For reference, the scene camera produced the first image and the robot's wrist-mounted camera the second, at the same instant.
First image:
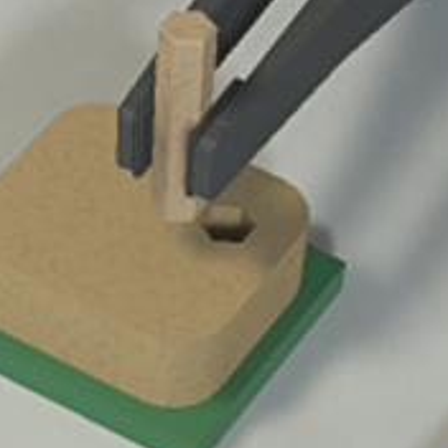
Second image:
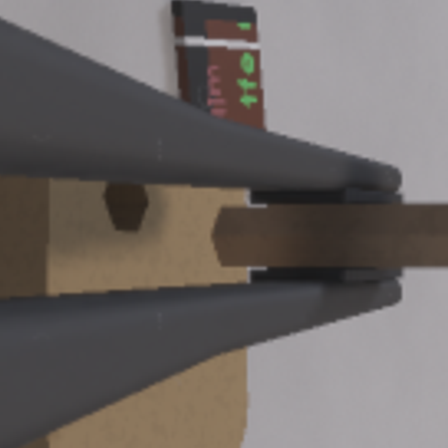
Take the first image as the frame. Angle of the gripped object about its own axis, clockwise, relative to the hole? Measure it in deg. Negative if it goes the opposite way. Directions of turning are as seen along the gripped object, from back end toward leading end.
-3
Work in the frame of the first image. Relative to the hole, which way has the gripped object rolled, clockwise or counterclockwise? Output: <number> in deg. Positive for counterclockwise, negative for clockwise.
+3
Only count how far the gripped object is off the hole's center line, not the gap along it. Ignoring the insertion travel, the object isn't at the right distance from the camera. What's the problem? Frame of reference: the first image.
It's too close to the camera.
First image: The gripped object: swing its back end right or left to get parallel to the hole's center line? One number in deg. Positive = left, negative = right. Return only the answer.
-2
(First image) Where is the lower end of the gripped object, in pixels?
(178, 206)
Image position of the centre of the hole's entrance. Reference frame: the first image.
(227, 224)
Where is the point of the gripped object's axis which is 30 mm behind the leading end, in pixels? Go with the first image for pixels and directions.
(185, 65)
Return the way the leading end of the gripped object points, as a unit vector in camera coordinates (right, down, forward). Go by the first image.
[-0.01, 0.72, 0.69]
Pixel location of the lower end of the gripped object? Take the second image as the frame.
(227, 236)
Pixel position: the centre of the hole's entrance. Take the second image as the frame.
(126, 198)
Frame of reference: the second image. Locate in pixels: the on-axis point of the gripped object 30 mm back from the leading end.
(440, 235)
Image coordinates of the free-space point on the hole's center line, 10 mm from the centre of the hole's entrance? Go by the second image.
(194, 194)
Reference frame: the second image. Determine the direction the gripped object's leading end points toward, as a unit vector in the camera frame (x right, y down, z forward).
[-0.92, 0.01, 0.38]
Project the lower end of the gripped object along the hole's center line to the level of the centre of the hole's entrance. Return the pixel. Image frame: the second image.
(168, 239)
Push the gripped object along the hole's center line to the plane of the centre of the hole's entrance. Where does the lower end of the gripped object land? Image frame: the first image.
(174, 245)
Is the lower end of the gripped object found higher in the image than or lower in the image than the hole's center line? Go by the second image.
lower
